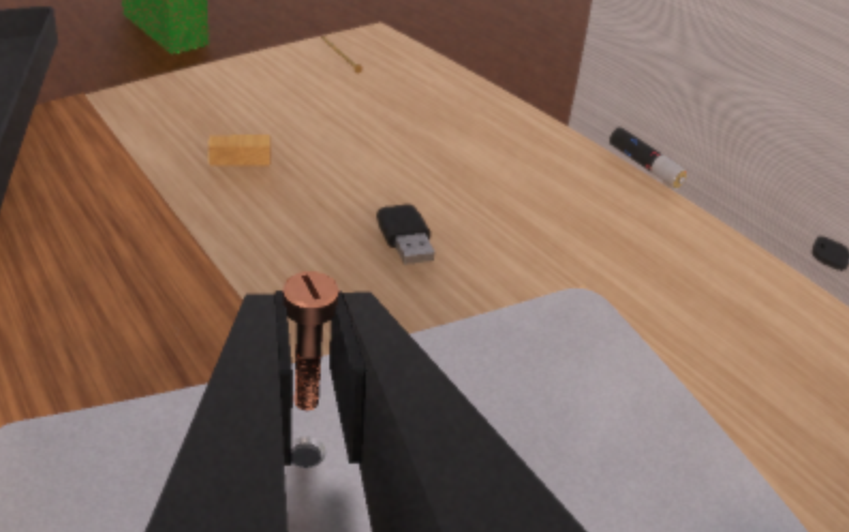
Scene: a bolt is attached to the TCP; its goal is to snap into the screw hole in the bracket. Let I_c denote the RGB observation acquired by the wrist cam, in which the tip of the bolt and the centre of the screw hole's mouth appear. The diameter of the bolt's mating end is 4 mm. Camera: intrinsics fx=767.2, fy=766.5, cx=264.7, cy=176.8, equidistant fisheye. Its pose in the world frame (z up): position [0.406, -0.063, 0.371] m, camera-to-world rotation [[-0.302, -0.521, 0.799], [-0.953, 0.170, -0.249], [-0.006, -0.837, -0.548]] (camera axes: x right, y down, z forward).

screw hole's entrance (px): (305, 452)
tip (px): (306, 402)
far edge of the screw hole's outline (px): (306, 440)
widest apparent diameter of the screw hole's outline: 31 px
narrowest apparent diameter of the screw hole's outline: 25 px
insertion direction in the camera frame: [0.01, 0.84, 0.55]
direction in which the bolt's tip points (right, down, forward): [0.01, 0.84, 0.55]
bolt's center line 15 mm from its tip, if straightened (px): (309, 335)
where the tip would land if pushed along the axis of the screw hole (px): (304, 436)
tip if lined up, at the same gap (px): (307, 418)

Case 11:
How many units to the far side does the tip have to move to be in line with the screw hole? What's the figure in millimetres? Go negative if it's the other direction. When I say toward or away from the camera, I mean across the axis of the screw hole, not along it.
-3.4

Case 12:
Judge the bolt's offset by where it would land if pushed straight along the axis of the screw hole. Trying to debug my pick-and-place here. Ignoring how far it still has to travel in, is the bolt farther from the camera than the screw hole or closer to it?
Farther

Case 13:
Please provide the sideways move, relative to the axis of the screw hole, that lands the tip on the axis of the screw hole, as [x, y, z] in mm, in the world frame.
[-3.2, 1.0, 0.0]

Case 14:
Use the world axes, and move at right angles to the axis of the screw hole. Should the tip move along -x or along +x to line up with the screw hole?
-x

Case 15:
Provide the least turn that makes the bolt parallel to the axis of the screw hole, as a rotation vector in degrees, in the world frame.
[0, 0, 0]

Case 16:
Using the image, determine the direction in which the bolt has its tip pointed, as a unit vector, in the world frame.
[0.00, 0.00, -1.00]
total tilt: 0°
